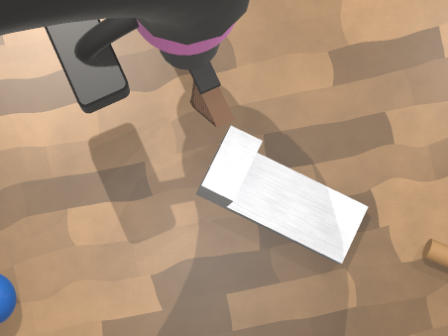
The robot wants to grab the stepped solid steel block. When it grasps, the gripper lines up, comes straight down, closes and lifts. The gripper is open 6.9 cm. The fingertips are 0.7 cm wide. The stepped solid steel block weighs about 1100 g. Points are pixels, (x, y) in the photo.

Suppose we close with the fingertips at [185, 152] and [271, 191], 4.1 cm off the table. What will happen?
It's held firmly, and lifts cleanly.
